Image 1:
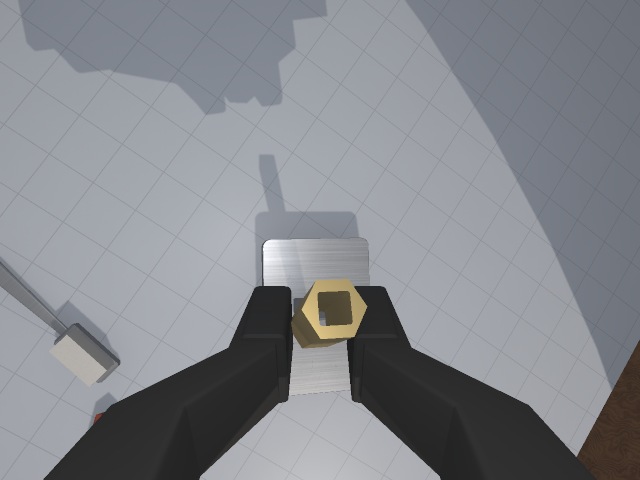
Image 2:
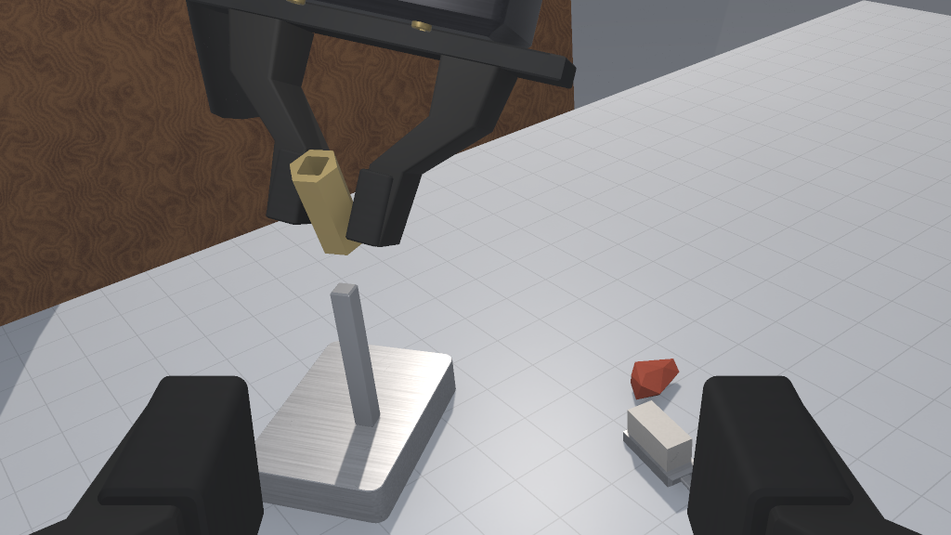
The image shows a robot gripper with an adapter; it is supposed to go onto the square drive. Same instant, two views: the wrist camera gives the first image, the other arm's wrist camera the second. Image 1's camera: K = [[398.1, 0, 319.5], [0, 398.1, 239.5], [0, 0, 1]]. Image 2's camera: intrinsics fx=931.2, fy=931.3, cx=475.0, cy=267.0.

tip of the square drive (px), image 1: (322, 328)
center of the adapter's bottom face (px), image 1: (313, 325)
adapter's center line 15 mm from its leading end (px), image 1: (323, 316)
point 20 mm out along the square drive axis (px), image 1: (336, 344)
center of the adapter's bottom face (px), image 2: (343, 239)
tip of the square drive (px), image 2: (343, 288)
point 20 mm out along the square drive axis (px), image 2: (332, 227)
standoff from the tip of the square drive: 19.8 mm
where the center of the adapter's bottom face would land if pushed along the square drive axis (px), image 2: (354, 300)
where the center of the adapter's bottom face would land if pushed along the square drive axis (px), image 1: (302, 312)
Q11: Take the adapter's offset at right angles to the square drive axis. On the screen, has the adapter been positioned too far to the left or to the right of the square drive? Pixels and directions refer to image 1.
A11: It has been positioned too far to the left.
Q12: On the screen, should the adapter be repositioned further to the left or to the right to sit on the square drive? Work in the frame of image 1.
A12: It should be repositioned further to the right.
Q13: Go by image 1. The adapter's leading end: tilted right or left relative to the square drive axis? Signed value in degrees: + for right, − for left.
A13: 0.0
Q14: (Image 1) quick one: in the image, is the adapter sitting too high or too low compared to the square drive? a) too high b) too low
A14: a
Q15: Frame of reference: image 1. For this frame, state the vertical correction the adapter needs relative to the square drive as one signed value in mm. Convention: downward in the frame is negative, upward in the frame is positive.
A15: -5.3 mm
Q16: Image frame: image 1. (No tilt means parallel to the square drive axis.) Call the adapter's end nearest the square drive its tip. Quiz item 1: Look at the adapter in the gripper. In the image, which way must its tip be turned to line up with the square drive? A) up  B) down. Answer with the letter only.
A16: A
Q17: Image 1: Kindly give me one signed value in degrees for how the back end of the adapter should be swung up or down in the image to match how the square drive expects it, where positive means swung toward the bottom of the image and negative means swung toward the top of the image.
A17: +18.0°
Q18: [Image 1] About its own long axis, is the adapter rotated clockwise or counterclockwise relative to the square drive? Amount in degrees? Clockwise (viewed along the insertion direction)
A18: 0.0°
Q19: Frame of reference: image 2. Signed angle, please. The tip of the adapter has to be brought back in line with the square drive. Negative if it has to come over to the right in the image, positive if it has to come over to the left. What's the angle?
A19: 9.2°
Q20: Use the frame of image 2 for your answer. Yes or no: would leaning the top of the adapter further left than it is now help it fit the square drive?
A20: no
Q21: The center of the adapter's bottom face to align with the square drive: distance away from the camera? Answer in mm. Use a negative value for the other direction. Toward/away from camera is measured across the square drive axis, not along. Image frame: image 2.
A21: 7.7
